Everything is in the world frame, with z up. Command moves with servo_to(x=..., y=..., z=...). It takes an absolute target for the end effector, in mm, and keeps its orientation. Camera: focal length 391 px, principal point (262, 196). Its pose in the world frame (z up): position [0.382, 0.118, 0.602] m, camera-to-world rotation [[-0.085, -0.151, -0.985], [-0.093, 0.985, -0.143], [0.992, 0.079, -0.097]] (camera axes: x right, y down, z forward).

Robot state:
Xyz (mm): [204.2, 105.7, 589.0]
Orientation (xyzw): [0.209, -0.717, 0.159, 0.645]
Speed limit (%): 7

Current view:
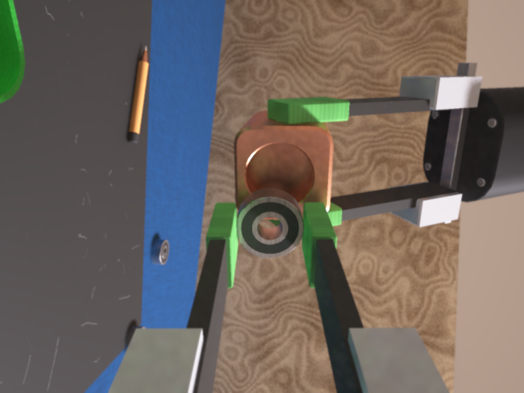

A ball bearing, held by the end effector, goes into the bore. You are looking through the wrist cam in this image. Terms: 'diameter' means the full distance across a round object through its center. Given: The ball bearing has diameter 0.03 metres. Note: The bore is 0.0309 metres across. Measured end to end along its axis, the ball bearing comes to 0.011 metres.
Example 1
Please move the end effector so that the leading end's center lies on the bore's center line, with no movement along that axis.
servo_to(x=213.2, y=88.2, z=592.3)
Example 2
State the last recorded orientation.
[0.209, -0.717, 0.159, 0.645]
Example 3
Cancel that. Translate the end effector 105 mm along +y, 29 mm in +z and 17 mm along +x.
servo_to(x=221.2, y=210.7, z=618.0)
